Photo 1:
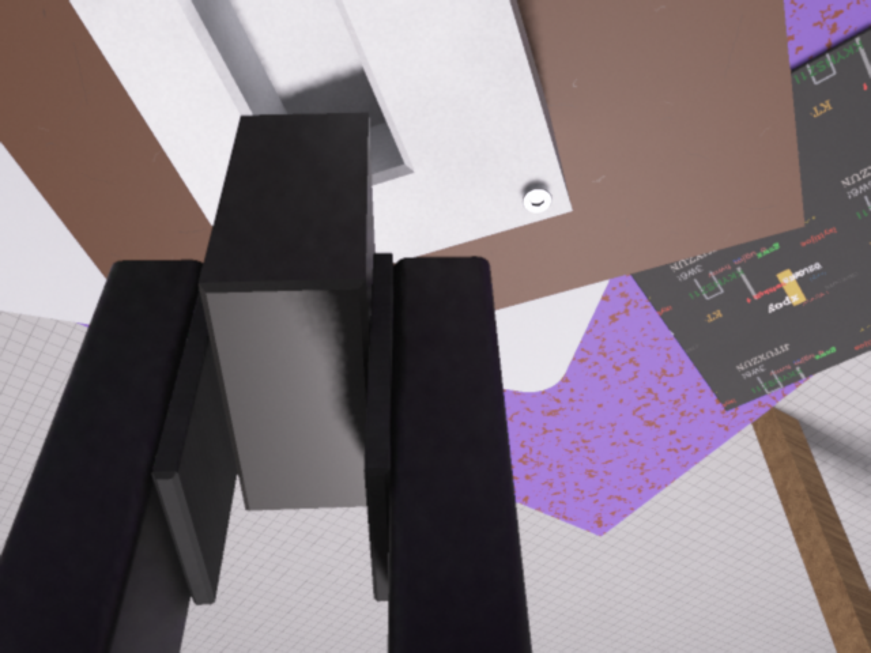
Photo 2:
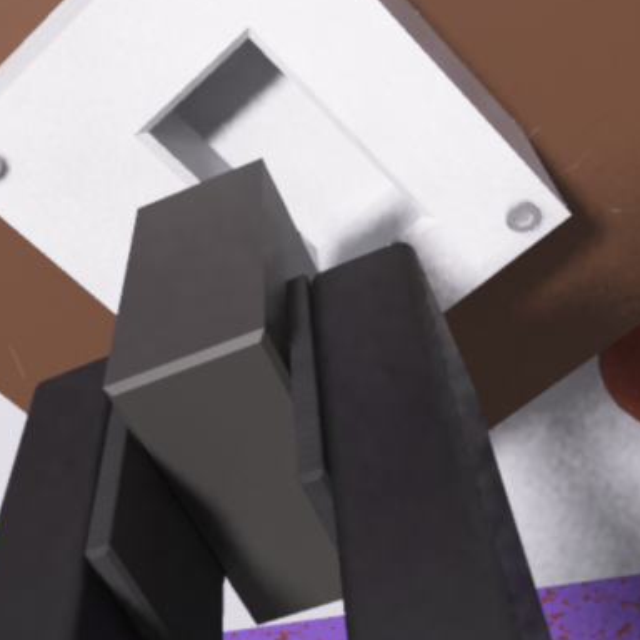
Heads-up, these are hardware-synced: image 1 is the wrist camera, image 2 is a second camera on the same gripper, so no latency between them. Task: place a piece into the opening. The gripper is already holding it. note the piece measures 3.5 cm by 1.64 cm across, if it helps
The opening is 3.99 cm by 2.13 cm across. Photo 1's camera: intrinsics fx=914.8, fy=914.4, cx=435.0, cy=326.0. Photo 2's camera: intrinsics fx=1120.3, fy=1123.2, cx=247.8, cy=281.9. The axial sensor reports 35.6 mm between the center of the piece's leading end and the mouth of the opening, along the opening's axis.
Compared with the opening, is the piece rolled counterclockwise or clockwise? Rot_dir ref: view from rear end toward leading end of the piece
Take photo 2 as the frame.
Clockwise
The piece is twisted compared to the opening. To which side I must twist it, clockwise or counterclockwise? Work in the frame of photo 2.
Counterclockwise
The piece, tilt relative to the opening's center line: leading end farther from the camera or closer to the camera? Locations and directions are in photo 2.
Closer
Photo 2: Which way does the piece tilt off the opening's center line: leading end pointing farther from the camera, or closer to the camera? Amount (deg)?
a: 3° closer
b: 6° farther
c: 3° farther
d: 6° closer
a
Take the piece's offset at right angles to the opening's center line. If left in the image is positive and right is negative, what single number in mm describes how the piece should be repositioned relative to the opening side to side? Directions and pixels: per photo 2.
-5 mm
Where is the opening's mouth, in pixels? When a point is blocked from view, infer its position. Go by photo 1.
(304, 91)
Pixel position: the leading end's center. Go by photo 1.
(316, 224)
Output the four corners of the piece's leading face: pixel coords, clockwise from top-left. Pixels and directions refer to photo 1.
(247, 117), (363, 115), (373, 315), (276, 317)
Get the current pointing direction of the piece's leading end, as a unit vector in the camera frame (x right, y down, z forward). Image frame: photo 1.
[-0.05, -0.64, 0.77]
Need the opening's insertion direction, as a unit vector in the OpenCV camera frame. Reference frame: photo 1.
[-0.02, -0.67, 0.74]
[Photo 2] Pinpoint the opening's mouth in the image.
(288, 178)
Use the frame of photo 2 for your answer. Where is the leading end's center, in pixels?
(259, 294)
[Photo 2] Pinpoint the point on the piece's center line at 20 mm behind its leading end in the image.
(259, 390)
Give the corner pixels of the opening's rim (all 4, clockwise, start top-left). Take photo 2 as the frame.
(146, 135), (248, 39), (424, 220), (323, 301)
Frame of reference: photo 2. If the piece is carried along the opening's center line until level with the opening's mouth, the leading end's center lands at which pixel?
(257, 179)
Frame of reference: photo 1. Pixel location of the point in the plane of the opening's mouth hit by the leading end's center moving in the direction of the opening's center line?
(331, 101)
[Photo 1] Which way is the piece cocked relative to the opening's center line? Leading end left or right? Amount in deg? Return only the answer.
1° left
